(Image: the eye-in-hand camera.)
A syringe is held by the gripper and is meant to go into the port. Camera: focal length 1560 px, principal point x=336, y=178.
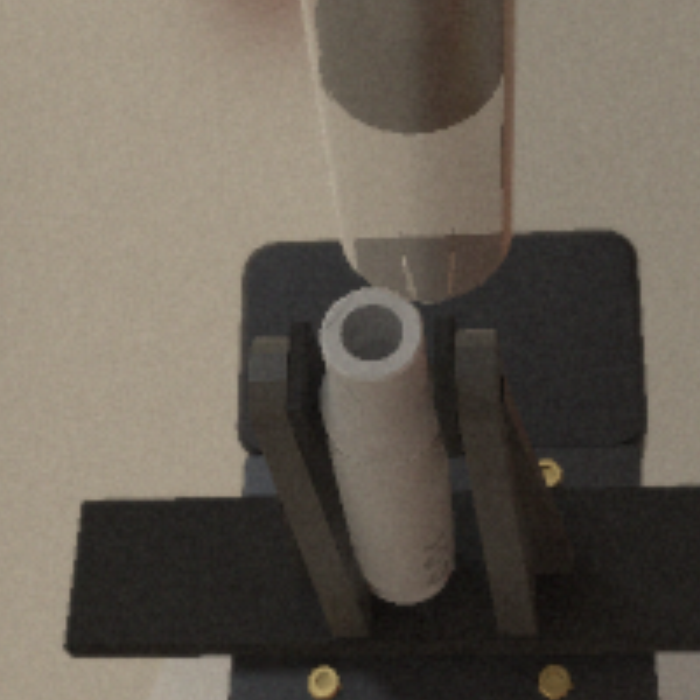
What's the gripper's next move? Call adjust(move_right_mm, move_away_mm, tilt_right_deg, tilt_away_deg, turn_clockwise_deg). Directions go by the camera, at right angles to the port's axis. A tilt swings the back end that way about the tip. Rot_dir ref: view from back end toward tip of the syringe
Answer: adjust(-6.6, 0.3, 0, 0, 0)
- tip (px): x=430, y=284
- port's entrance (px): x=371, y=332
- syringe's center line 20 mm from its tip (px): x=422, y=179
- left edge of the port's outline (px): x=340, y=336
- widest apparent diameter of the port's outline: 63 px
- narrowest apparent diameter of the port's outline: 56 px
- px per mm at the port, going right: 9.4
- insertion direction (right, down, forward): [0.09, 0.53, 0.84]
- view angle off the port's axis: 27°
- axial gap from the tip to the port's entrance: 9.9 mm
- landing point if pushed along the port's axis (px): x=433, y=328
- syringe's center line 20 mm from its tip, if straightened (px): x=422, y=179
